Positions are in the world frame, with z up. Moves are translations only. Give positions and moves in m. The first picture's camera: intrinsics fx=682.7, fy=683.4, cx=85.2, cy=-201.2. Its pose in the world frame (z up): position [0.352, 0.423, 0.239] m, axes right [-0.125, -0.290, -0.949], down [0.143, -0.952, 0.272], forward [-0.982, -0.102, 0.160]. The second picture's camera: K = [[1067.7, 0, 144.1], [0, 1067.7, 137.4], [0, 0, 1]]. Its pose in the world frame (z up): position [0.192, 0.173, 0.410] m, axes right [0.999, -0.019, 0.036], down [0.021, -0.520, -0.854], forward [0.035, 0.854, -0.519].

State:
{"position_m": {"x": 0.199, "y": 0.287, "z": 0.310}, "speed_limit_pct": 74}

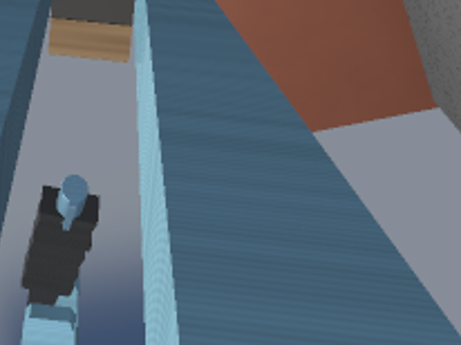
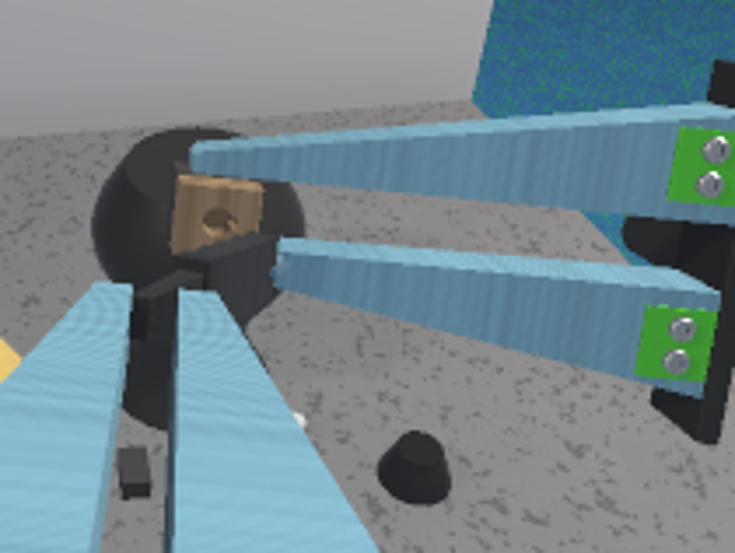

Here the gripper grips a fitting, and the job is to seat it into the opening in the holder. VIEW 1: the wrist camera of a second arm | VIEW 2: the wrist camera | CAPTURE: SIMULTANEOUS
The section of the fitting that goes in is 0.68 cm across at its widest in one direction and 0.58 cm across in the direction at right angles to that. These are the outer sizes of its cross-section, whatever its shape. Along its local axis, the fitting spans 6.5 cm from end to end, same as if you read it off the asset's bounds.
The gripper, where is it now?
{"x": 0.199, "y": 0.287, "z": 0.310}
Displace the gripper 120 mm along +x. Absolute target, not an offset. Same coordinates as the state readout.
{"x": 0.319, "y": 0.287, "z": 0.310}
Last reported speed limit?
74%
